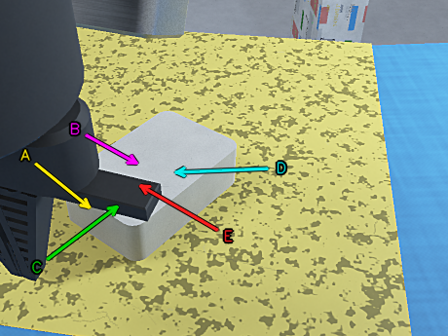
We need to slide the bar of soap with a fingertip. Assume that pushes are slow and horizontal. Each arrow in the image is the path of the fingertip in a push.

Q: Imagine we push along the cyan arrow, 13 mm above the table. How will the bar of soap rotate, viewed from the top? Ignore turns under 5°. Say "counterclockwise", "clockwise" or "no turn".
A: counterclockwise
